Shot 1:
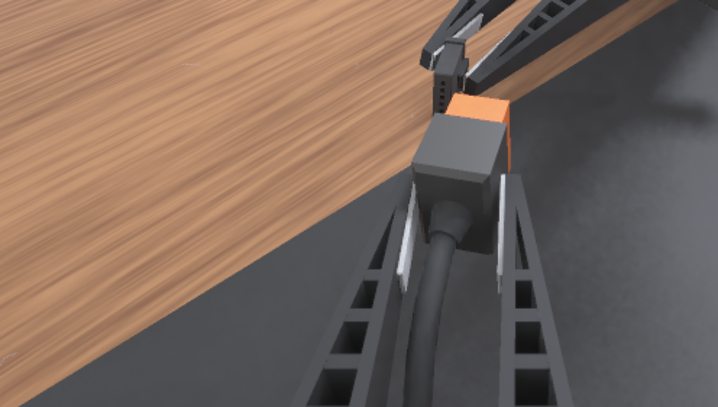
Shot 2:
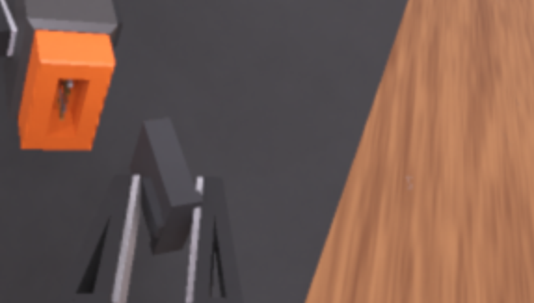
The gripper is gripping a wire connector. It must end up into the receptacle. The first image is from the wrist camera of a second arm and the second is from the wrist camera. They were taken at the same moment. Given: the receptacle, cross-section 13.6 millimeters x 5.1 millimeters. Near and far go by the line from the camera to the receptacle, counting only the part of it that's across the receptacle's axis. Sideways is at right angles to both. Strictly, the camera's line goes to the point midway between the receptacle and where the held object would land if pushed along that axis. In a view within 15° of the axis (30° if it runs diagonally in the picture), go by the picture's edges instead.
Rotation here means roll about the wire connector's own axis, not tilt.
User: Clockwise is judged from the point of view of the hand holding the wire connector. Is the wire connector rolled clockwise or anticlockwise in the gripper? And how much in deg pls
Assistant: Clockwise, 16 deg
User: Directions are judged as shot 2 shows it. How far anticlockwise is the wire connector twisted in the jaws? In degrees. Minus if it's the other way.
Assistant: -16
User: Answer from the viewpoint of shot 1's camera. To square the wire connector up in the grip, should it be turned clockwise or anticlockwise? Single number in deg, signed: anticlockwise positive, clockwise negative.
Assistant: -16
